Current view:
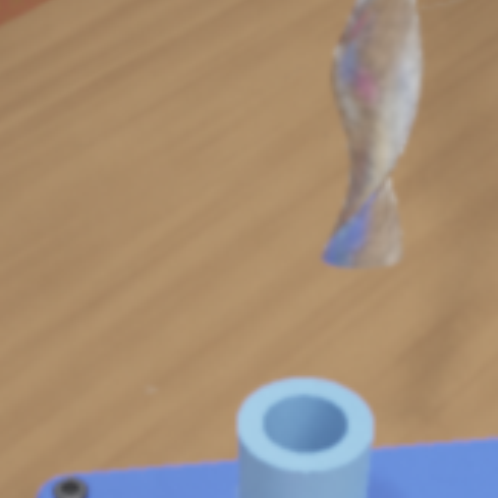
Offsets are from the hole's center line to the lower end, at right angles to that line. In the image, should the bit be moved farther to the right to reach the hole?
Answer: No
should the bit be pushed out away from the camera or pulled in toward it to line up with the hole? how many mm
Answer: pulled in toward the camera, 17 mm
